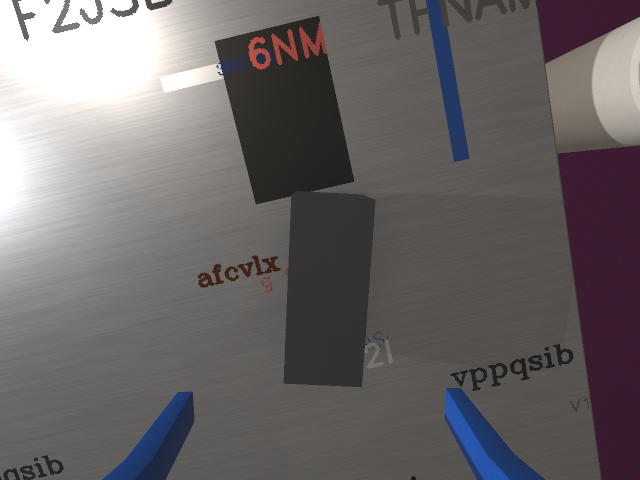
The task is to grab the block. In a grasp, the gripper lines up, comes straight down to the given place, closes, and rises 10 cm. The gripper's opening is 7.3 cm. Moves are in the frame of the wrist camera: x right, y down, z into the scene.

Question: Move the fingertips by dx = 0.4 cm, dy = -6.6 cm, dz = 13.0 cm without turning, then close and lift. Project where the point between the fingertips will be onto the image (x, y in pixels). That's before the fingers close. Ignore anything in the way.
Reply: (326, 211)

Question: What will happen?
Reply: It's held firmly, and lifts cleanly.

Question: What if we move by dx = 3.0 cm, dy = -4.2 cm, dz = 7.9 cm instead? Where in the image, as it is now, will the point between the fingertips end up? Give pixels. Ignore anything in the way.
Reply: (381, 252)

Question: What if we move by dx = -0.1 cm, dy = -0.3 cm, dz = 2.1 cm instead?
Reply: (316, 371)
